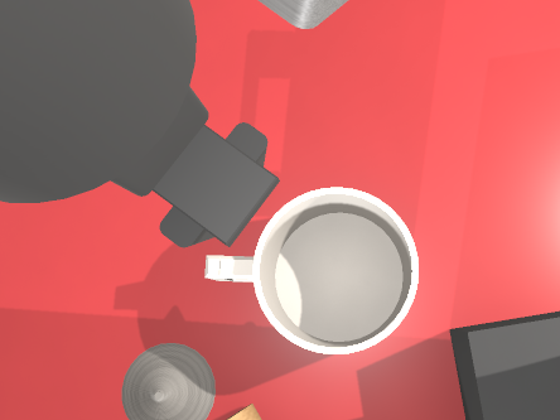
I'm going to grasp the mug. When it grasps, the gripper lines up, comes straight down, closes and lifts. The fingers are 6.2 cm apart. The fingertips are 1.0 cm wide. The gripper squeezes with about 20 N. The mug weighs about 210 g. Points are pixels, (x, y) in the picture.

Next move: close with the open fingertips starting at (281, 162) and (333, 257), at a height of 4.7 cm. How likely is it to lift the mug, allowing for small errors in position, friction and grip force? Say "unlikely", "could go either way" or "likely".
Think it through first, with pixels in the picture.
Way in: clear.
The fingers overlap it by 2.9 cm from their tips.
Width at the pads: 0.4 cm
Once gripped, the pads press on it head-on.
Weight: about 210 g
Center of mass: (328, 273), 3.9 cm horizontally from the middle of where it's gripped
The pads can hold that.
Answer: likely
